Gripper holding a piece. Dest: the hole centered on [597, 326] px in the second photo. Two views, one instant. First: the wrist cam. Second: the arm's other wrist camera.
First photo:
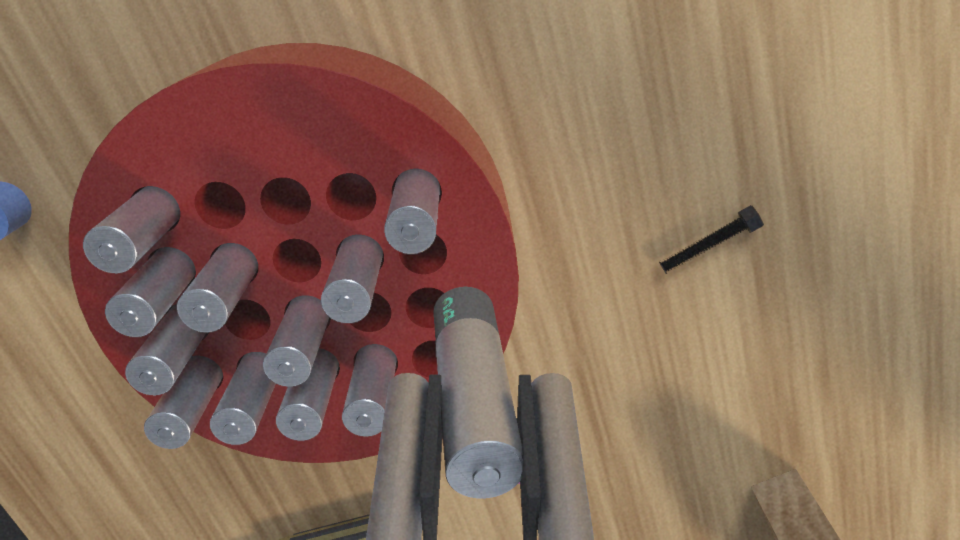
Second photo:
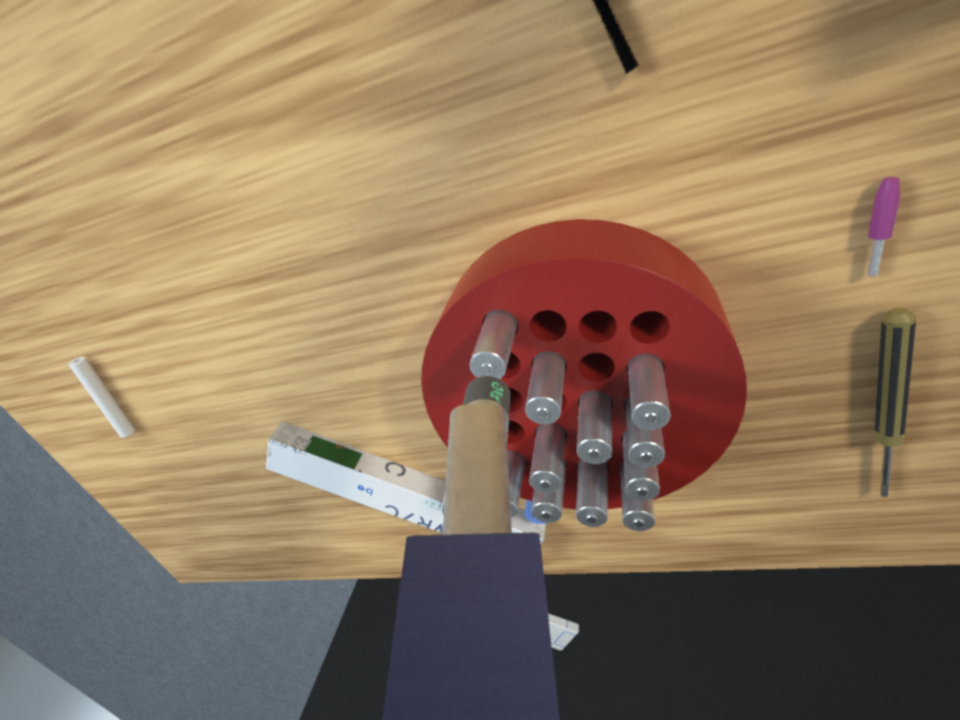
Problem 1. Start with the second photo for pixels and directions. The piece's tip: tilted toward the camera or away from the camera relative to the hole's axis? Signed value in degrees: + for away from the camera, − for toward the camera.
5

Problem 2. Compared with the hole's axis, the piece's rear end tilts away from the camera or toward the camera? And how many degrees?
toward, 5°

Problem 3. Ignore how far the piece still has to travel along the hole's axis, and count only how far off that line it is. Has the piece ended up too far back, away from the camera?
No

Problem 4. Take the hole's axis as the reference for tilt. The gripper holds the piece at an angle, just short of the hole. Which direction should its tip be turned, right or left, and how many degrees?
Right, 5 degrees

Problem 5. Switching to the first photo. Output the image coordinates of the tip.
[463, 311]

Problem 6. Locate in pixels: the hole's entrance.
[428, 308]

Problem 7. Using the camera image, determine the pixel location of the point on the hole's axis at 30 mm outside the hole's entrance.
[424, 355]

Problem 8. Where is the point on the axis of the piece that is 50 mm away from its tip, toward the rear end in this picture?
[485, 472]

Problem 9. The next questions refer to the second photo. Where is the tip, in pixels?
[487, 394]

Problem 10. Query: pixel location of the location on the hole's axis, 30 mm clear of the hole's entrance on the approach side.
[597, 368]

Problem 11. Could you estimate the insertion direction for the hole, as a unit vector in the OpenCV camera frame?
[0.19, -0.57, 0.80]

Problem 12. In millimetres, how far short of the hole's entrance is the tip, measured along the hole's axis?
66 mm

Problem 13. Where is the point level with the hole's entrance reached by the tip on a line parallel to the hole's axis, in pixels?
[515, 296]

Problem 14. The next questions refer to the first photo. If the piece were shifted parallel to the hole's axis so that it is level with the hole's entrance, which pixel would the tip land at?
[462, 212]
